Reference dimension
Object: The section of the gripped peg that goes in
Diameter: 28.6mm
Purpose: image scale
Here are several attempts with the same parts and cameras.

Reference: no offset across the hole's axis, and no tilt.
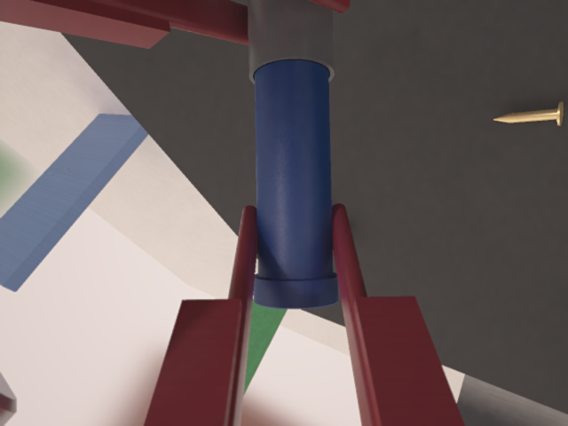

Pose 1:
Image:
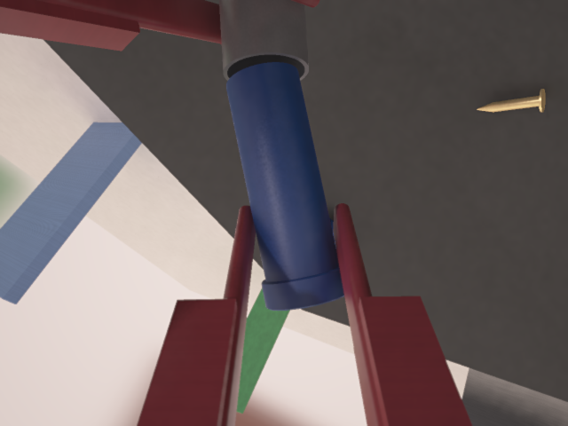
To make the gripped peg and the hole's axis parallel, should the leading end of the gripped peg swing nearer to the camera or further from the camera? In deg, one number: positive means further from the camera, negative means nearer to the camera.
-1
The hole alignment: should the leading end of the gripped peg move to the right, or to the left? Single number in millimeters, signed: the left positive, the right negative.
-1.7
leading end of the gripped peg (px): (262, 80)

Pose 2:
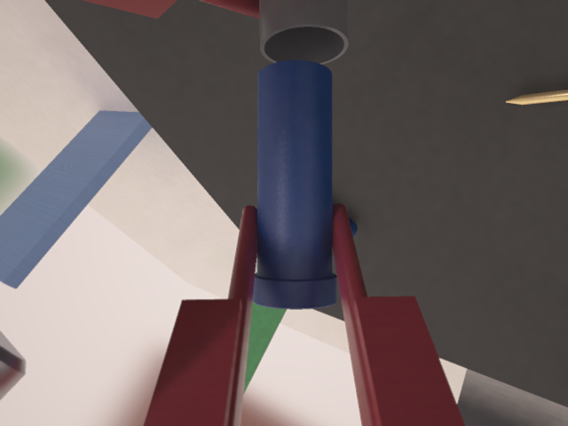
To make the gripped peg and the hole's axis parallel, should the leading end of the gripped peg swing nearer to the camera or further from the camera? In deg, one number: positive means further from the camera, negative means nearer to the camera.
0
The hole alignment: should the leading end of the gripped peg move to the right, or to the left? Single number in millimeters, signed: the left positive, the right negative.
-3.7
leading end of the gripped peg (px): (294, 76)

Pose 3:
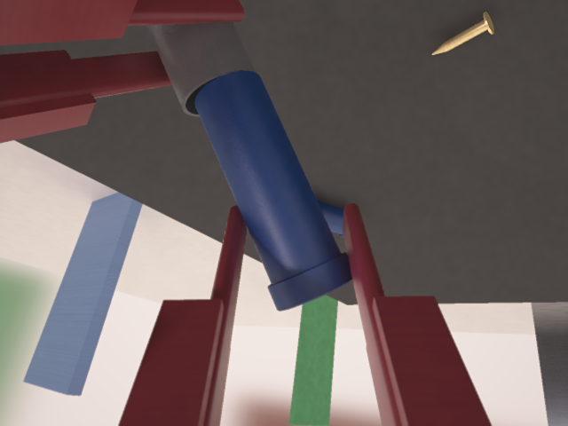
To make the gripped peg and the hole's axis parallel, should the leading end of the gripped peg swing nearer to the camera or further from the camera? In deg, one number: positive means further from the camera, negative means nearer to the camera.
-3
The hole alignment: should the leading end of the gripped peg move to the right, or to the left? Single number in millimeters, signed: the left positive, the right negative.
3.1
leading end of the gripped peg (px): (228, 93)

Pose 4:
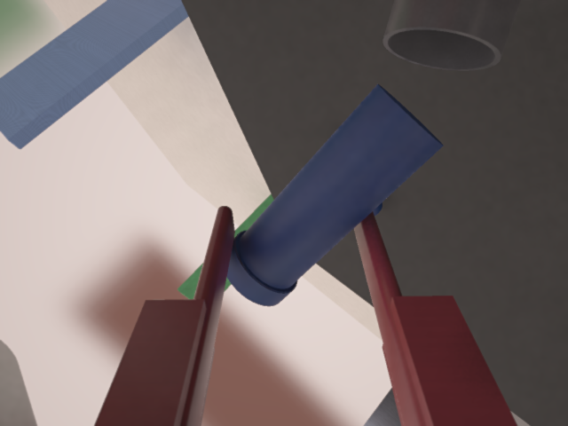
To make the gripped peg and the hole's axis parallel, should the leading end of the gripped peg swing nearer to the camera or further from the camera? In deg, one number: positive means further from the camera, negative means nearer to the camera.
12
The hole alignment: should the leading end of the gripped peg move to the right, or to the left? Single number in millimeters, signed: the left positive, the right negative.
-2.3
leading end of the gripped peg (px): (410, 114)

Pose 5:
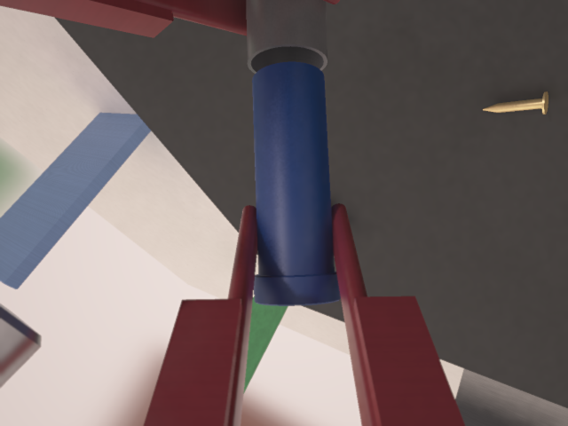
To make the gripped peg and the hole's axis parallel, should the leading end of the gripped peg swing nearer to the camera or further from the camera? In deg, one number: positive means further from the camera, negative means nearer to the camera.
-4
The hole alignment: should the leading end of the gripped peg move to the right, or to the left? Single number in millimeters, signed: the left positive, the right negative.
0.3
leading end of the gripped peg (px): (288, 80)

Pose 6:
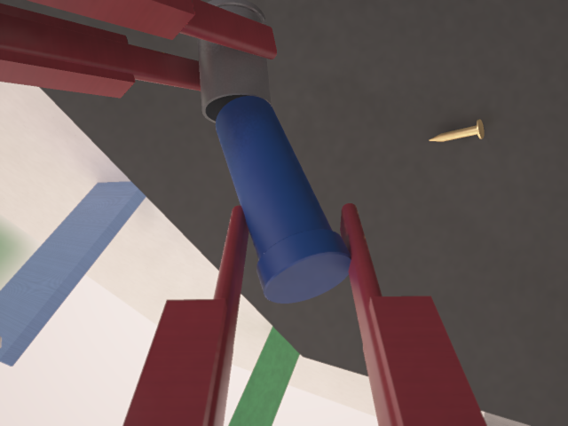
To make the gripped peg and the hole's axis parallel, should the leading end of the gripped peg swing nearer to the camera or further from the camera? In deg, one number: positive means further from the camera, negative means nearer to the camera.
-26
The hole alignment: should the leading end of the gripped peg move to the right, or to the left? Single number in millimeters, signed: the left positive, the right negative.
3.5
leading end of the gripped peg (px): (245, 122)
